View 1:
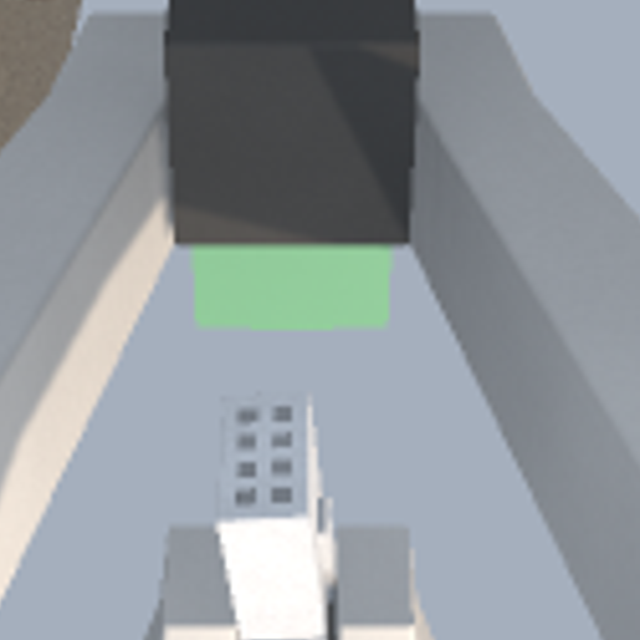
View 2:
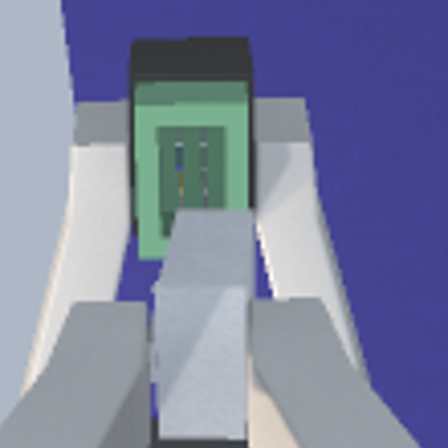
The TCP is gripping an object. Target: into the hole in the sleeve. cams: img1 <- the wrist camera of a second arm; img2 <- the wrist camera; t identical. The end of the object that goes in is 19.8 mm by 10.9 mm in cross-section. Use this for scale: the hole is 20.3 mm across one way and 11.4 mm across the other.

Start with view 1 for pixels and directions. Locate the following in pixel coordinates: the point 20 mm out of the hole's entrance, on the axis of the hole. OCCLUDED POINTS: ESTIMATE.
[291, 363]
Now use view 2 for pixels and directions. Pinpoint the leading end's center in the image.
[216, 273]
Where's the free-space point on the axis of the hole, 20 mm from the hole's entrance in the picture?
[193, 229]
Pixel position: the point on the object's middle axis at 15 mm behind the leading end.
[209, 317]
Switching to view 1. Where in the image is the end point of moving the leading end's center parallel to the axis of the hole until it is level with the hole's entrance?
[260, 232]
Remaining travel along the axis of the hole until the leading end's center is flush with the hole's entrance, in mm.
36.8 mm
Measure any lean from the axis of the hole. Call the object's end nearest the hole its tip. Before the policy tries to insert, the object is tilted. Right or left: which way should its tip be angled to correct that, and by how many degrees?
Right, 4.9 degrees
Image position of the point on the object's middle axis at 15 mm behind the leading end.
[275, 525]
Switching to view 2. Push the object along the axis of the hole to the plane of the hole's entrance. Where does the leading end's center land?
[212, 180]
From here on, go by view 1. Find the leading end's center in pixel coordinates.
[264, 454]
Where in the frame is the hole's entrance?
[291, 235]
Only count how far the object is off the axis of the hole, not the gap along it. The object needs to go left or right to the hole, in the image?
Right
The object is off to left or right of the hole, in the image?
Left
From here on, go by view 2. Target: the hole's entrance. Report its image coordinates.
[192, 182]
